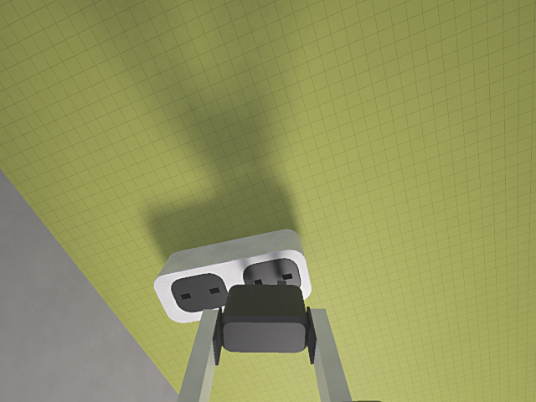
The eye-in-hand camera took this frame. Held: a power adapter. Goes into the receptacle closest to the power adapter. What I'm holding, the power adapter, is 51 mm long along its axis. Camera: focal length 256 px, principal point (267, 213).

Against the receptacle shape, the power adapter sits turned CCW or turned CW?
CW

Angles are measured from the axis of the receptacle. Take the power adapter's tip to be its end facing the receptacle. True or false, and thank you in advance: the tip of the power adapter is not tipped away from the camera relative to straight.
False

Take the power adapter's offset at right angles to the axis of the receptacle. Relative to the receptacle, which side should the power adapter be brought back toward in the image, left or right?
Right
